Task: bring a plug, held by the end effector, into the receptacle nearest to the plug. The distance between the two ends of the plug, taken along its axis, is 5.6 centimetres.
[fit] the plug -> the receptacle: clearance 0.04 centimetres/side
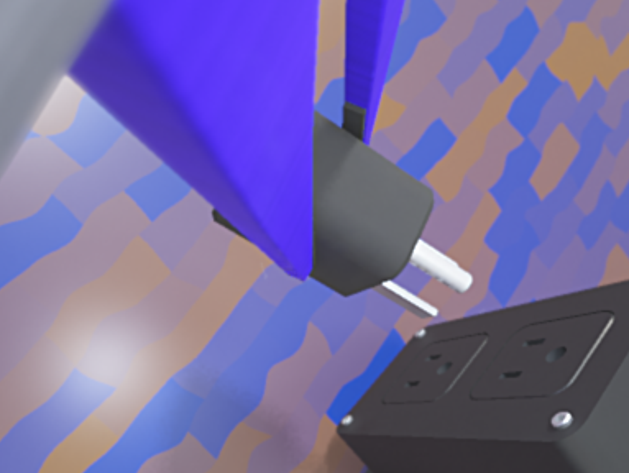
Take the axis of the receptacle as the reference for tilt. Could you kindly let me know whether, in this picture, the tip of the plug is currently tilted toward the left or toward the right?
The tip is tilted toward the right.
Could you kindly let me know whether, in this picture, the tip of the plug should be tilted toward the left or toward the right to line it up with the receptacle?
The tip should be tilted toward the left.
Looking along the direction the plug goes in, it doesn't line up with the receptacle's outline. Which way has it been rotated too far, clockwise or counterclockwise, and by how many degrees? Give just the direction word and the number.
clockwise 6.8
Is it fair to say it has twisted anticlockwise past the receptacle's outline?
No
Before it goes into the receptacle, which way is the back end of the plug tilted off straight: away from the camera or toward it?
The back end is tilted 8.5° toward the camera.
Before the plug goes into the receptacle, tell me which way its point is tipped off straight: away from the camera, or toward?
Away
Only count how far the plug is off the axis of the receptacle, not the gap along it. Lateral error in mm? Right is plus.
-7 mm
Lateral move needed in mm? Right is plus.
7 mm
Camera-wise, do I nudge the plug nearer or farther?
farther
